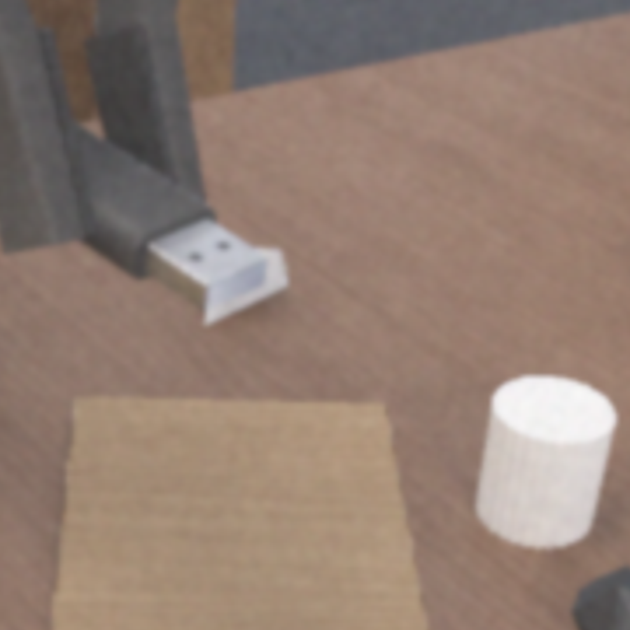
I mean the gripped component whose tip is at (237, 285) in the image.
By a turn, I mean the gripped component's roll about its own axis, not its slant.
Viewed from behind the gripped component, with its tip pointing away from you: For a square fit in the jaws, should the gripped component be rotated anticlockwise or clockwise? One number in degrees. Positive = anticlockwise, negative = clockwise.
13
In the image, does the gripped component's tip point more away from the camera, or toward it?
Toward
